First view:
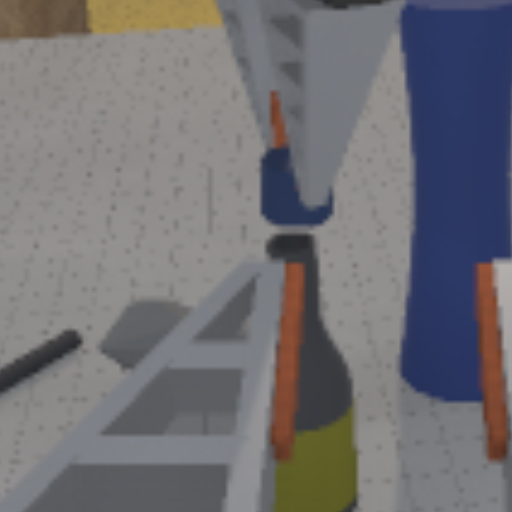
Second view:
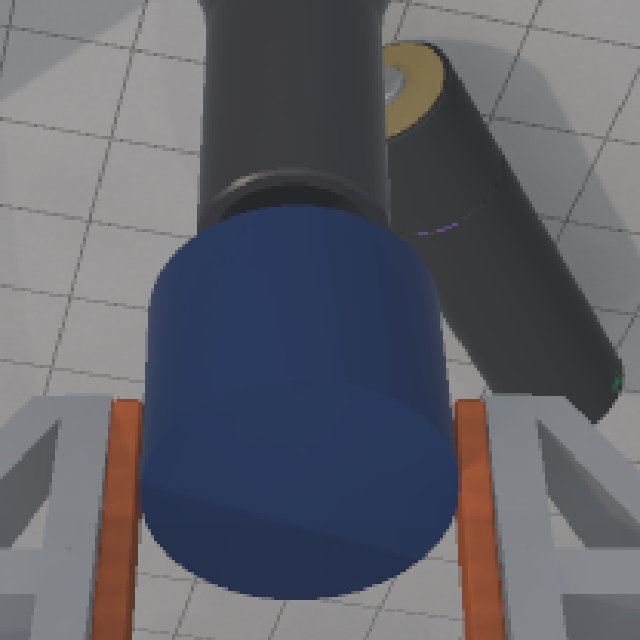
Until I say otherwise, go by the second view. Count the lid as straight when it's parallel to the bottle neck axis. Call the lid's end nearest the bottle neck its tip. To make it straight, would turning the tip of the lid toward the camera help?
Yes
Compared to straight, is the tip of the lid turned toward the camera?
No
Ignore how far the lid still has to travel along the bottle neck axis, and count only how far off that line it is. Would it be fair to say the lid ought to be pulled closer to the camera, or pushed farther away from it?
pushed
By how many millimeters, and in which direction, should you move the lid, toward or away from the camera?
1.6 mm away from the camera
